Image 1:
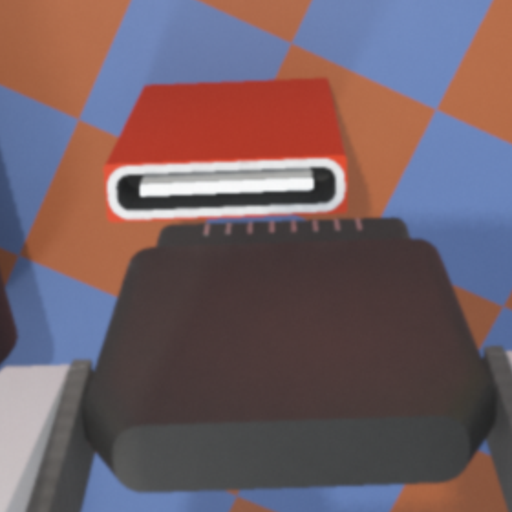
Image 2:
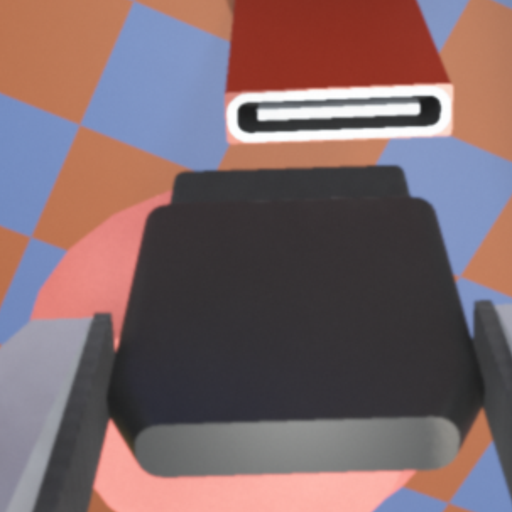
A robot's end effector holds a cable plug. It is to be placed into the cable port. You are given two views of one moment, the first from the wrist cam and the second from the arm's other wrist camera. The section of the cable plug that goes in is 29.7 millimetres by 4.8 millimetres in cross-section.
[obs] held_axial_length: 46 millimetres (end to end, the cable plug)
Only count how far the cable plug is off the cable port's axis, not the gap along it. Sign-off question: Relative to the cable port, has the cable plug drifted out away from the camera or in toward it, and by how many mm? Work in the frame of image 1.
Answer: In toward the camera, 0.8 mm

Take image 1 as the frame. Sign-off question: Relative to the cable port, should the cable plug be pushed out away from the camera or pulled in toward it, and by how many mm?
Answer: Out away from the camera, 0.8 mm

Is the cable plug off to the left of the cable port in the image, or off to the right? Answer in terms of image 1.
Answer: It's off to the right.
